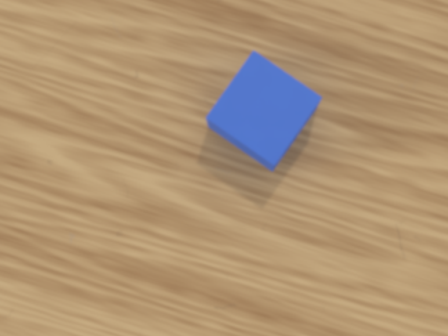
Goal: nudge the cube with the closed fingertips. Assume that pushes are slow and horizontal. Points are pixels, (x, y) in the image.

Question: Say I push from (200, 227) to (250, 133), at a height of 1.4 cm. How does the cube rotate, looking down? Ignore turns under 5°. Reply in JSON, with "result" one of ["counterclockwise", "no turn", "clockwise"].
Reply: {"result": "no turn"}
